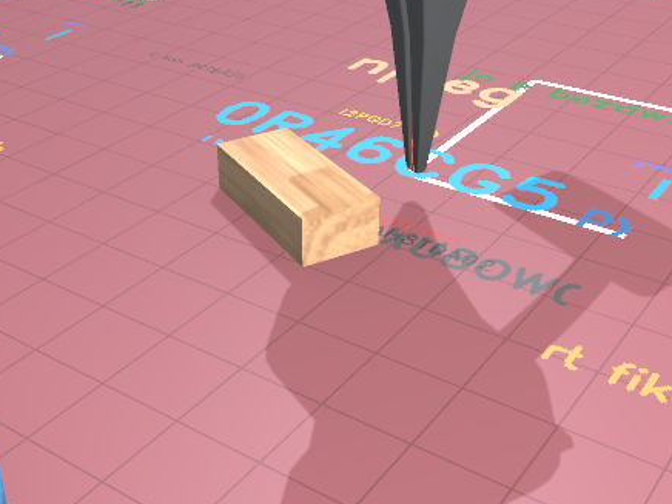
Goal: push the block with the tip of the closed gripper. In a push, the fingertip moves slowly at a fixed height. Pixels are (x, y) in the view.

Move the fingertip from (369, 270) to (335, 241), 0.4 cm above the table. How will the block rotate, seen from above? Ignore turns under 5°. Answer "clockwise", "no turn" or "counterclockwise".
no turn
